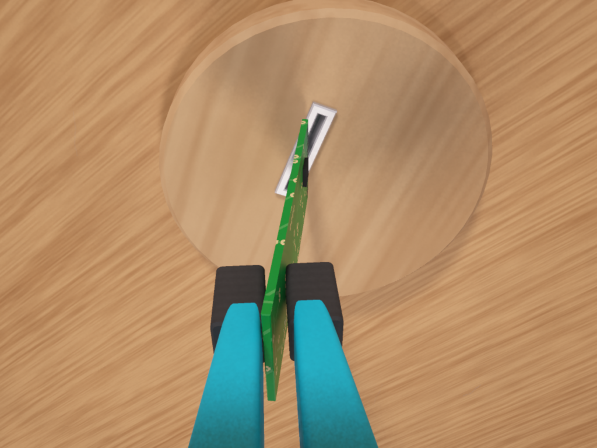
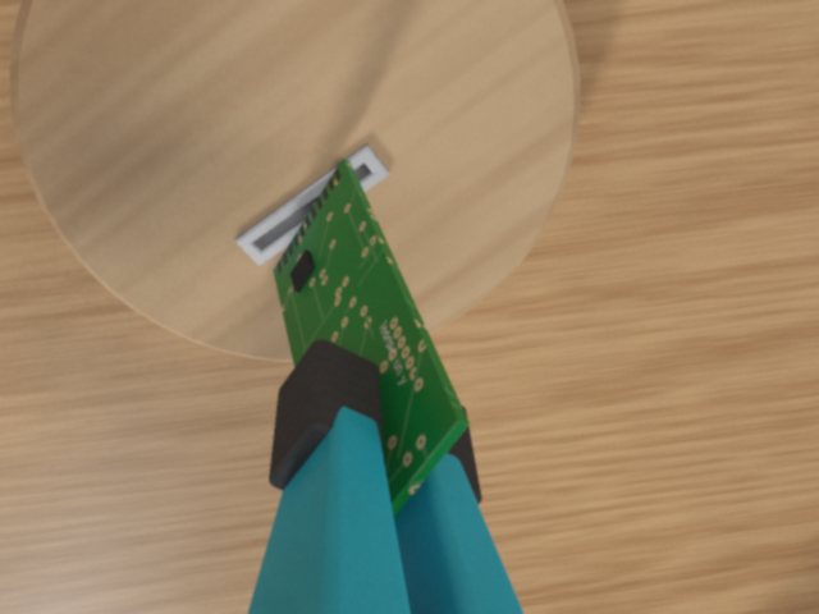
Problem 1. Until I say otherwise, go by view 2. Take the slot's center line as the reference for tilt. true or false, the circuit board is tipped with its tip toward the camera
true
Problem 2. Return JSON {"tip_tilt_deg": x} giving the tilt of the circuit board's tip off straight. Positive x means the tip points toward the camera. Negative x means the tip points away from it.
{"tip_tilt_deg": 2.1}
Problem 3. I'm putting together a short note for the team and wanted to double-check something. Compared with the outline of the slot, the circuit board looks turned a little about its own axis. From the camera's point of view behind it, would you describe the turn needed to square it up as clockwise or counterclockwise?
Clockwise
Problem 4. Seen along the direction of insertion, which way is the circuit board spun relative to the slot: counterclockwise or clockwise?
It's spun counterclockwise.
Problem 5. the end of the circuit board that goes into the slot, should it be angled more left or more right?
right
